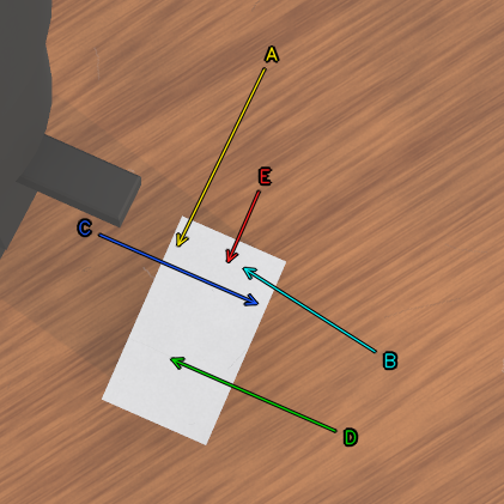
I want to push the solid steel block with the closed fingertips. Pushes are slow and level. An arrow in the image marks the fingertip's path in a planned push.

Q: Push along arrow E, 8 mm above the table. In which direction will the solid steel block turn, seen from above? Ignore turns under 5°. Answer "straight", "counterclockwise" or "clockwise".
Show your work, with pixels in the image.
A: The push goes from (258, 191) to (228, 261).
In the image, it goes mostly down.
The center of mass is at (198, 328).
The push's line passes through the center of mass.
Pushing down, through the center of mass, slides it with almost no turn.
Answer: straight
